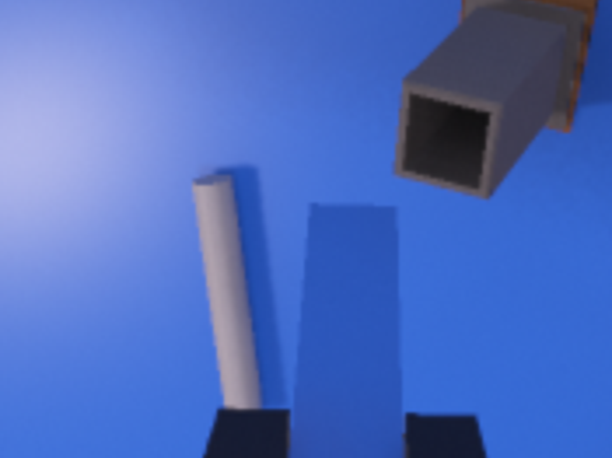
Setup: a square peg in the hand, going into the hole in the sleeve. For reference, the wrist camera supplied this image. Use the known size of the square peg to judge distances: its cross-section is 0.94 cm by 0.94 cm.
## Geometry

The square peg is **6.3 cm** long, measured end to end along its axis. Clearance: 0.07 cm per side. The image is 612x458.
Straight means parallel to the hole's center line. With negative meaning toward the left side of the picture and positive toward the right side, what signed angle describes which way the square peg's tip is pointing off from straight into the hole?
-22°
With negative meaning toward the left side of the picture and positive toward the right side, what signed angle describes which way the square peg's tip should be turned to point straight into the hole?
+22°
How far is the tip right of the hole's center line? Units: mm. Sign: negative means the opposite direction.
0
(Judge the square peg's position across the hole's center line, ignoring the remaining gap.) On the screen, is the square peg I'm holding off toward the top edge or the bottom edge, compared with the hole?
top
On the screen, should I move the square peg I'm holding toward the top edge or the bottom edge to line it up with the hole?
bottom
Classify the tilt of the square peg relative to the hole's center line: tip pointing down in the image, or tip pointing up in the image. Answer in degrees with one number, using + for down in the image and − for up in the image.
-1
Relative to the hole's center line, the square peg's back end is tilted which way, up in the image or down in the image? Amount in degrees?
1° down
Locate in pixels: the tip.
[352, 241]
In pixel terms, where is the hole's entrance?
[445, 142]
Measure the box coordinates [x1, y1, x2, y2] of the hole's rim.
[401, 93, 490, 190]
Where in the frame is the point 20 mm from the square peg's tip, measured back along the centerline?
[349, 343]
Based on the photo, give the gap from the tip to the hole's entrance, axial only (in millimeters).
31
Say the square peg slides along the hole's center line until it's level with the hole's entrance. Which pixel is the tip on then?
[445, 135]
